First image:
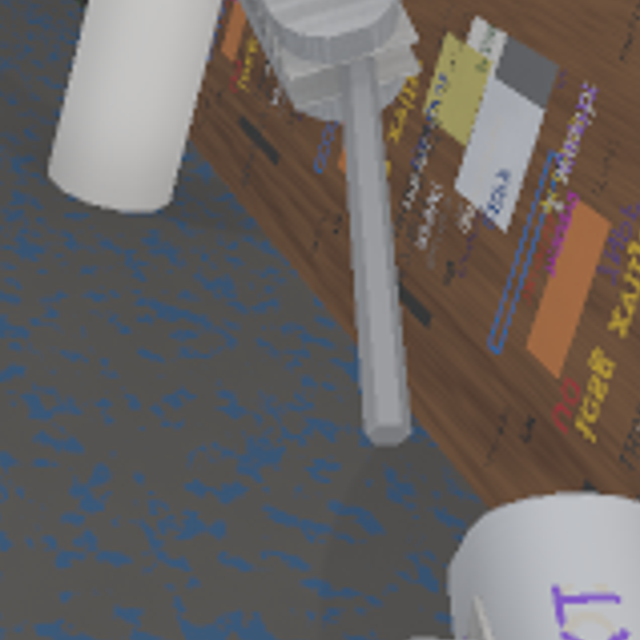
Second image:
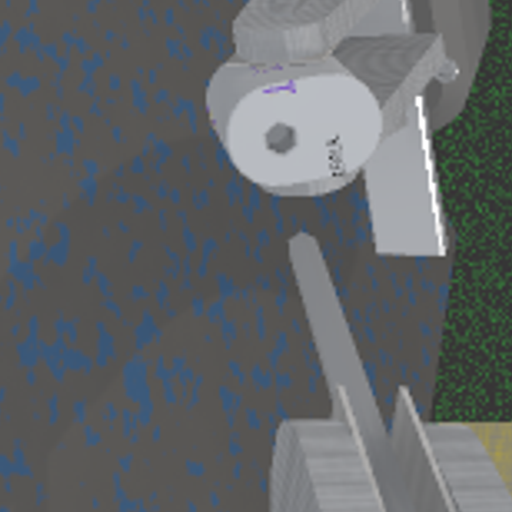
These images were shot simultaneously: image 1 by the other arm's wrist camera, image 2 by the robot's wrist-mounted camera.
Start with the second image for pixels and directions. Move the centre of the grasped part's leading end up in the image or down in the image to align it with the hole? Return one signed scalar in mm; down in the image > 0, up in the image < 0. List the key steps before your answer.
Tip at (302, 246), hole at (281, 139)
Gap along the axis ≈ 10.5 mm
Pushed straight in, it lands at (283, 214)
Its miss has a component of 74.6 px down in the image
Scale that way ≈ 7.17 px/mm
Offset = 74.6 / 7.17 = 10.4 mm
Answer: -10.4
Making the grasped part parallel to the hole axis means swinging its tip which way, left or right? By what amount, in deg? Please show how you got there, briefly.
Tip at (302, 246)
50 mm back along its center line: (385, 500)
If it were straight, that would be at (454, 502)
The difference has a component of 66.9 px left
At about 12.0 px/mm, that's 66.9 / 12.0 = 5.6 mm
Its back end leans asin(5.6 / 50) = 6° that way, so its tip points right
Answer: 6 degrees left
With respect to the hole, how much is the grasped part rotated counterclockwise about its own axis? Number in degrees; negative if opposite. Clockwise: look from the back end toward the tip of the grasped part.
-5
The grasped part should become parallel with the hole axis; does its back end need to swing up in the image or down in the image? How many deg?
0 degrees
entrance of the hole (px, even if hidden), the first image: (533, 564)
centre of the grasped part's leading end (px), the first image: (388, 435)
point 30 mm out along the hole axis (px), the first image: (482, 229)
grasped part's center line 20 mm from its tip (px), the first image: (372, 242)
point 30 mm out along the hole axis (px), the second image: (344, 228)
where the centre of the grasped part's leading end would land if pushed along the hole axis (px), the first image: (399, 566)
